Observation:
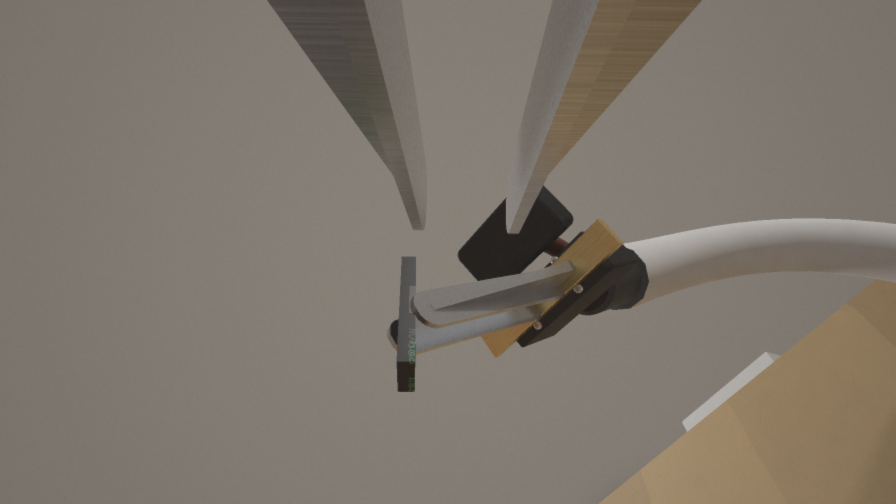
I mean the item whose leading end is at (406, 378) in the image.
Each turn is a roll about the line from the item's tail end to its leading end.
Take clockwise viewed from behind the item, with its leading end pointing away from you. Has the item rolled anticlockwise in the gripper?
no

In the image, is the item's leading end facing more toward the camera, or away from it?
toward
